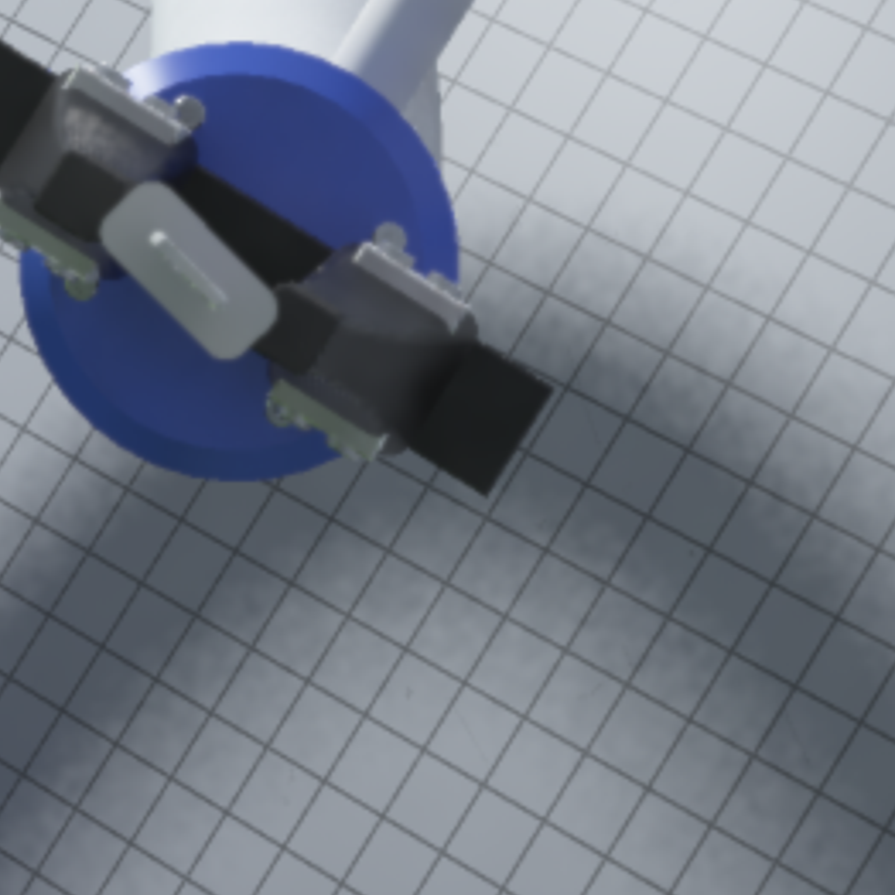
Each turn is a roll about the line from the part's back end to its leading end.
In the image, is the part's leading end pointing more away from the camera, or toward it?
Toward

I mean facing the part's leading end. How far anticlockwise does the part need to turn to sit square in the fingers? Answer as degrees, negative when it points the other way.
+13

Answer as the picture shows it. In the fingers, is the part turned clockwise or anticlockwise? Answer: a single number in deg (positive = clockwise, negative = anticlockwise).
+13
